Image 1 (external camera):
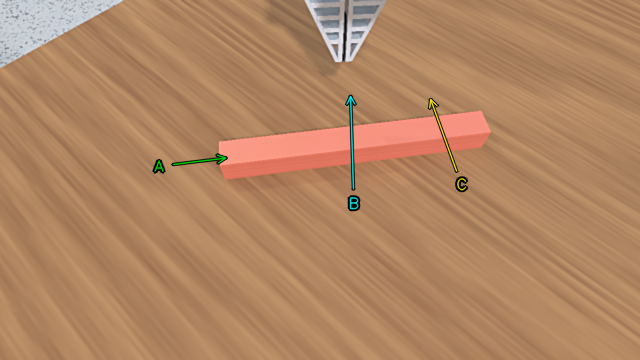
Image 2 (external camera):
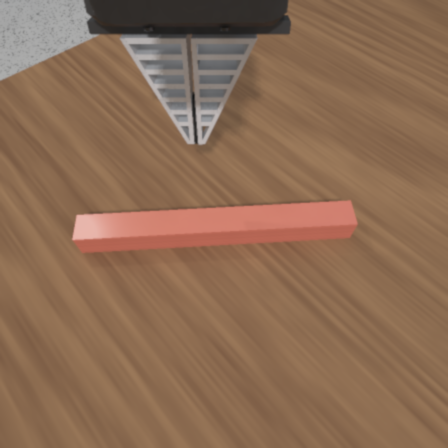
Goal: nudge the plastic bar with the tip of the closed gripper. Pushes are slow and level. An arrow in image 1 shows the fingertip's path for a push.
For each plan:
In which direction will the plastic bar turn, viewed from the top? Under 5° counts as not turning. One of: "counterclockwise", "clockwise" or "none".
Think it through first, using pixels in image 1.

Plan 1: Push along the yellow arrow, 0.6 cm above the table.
Center of mass: (355, 144)
Path: (456, 171) to (430, 99)
Looking along the push, its line passes 6.8 cm right of the center of mass.
Pushing on the right turns it counterclockwise.
Answer: counterclockwise
